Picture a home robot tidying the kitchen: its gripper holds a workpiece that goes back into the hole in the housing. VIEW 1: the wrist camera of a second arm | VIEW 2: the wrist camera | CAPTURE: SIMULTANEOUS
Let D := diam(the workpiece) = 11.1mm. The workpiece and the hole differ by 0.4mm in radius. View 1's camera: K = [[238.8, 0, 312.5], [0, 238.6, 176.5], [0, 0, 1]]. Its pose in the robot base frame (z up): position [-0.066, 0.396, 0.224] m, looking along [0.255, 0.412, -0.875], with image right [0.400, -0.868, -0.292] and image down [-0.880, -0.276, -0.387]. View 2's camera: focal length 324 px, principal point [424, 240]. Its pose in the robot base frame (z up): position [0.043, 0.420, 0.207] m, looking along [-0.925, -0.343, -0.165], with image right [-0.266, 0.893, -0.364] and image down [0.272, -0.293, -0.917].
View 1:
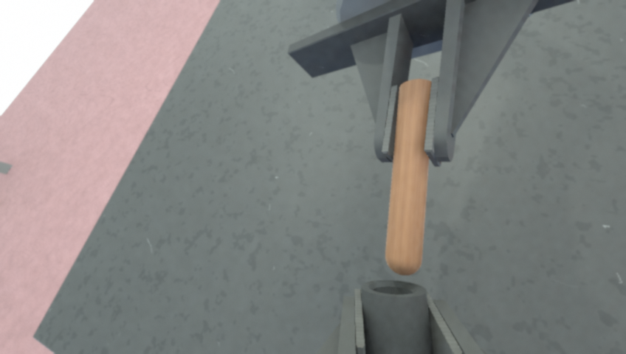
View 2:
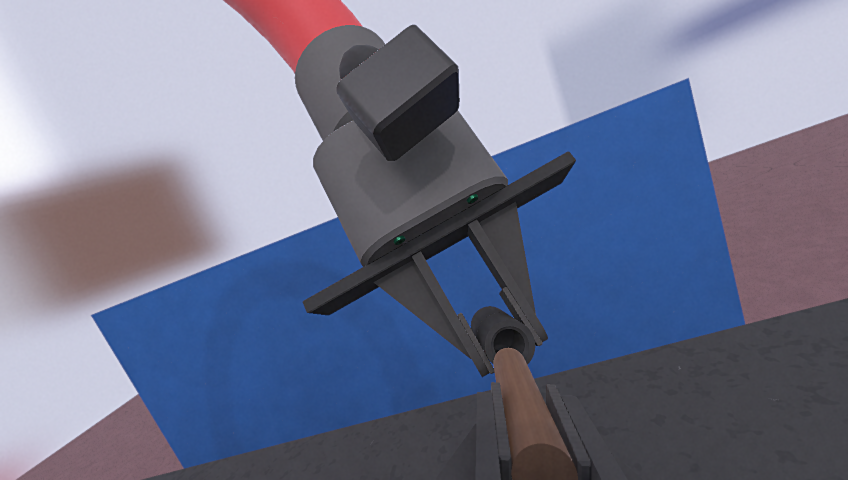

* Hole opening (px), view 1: [392, 287]
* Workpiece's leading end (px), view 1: [401, 274]
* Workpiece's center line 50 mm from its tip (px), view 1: [413, 123]
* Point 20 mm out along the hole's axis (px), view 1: [387, 221]
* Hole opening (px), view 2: [510, 345]
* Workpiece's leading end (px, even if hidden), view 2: [507, 359]
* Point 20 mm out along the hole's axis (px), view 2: [526, 362]
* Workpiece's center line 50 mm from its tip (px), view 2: [531, 435]
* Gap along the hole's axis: 3 mm
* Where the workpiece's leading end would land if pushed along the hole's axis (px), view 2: [505, 356]
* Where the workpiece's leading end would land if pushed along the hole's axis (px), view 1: [402, 285]
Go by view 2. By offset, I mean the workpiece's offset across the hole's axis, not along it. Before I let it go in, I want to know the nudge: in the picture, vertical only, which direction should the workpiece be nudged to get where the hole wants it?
Up
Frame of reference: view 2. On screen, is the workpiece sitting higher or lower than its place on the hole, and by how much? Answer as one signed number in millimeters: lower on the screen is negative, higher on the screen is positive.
-4 mm
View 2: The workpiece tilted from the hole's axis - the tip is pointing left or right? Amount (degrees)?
Right, 9°
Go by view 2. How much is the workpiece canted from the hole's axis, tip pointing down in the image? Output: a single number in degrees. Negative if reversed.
-1
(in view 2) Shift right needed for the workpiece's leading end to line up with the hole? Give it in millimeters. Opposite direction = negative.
+2
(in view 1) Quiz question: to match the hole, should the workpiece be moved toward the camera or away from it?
Toward it
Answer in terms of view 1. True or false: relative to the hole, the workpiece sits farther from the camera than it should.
True
